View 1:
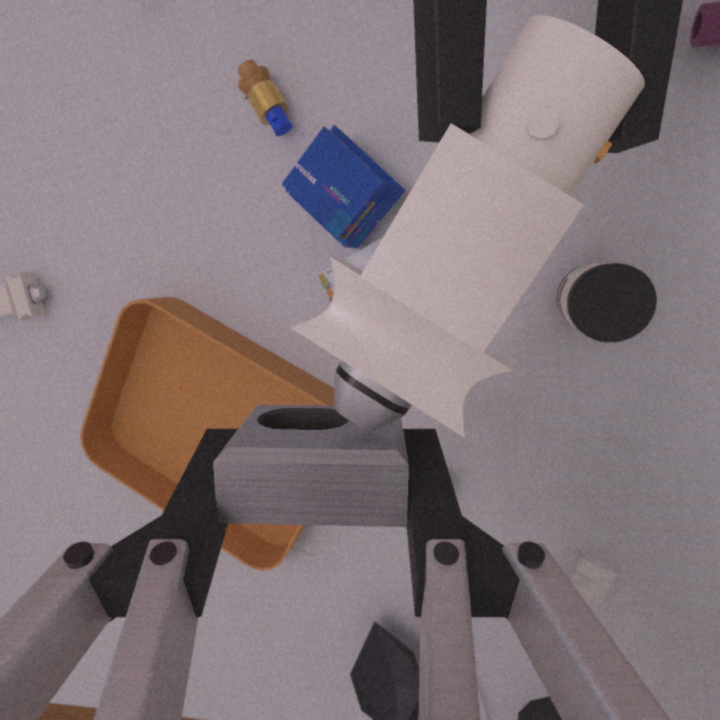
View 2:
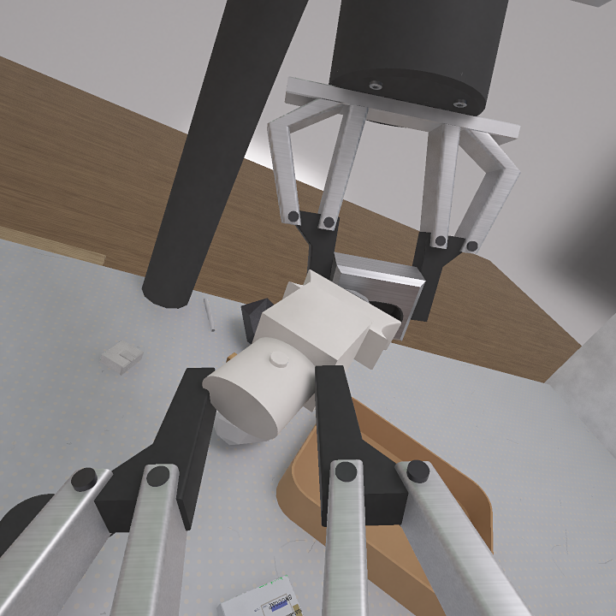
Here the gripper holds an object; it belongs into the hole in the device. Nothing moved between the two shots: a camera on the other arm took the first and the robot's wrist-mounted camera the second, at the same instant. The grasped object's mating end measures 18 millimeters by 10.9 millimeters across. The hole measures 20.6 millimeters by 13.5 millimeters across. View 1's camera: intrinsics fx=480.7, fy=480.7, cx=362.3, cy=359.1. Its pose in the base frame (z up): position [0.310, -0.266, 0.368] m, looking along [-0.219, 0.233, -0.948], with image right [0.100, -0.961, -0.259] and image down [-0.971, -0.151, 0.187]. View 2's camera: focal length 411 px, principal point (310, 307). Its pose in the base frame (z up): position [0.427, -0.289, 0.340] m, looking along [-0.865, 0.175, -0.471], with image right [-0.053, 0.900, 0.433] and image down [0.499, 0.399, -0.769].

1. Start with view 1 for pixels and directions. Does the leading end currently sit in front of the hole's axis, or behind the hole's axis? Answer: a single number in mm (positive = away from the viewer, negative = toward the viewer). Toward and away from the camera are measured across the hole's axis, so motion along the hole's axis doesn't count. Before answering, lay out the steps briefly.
View 1: leading end at (354, 417), hole at (303, 418)
View 2: leading end at (357, 300), hole at (378, 317)
Let g be the gap along the axis, d the offset away from view 1's camera, and s the offset to the right in view 1
s ≈ 11.6 mm
In view 1 it looks -0.3 mm out along the axis: 0.94 g + 0.34 d - 0.02 s = -0.3
In view 2 it looks -9.6 mm out along the axis: 0.56 g + 0.74 d - 0.38 s = -9.6
Solving: g = 3.4 mm, d = -9.6 mm
Answer: -9.6
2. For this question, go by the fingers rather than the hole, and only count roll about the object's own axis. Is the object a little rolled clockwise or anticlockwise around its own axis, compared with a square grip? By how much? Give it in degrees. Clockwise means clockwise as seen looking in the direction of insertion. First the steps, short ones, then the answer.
Across its leading end, its midline runs from (334, 405) to (373, 430)
Square in the fingers, that would run from (334, 408) to (373, 426)
So it's rolled about 21° clockwise
Answer: 21 degrees clockwise
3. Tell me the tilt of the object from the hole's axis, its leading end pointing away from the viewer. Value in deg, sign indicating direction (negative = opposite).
4
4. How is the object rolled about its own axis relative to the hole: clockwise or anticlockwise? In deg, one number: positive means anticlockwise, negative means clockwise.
-8
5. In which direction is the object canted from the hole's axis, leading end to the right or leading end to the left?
Left
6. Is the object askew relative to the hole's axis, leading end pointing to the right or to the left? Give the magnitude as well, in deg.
30 degrees left
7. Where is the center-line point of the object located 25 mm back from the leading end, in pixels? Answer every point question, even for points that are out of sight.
(415, 322)
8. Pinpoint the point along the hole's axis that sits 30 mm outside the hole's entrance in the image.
(301, 292)
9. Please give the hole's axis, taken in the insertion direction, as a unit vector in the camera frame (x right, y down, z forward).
[-0.01, 0.97, 0.23]
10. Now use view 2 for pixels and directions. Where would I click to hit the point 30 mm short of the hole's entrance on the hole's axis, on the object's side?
(392, 358)
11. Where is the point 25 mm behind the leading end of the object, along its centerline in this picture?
(333, 322)
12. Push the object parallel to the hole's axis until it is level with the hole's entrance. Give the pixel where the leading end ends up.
(356, 296)
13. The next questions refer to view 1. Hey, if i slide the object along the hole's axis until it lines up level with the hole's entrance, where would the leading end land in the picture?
(354, 432)
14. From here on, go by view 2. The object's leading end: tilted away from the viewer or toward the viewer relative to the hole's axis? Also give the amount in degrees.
17 degrees away
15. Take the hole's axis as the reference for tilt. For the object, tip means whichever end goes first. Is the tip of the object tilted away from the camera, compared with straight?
Yes
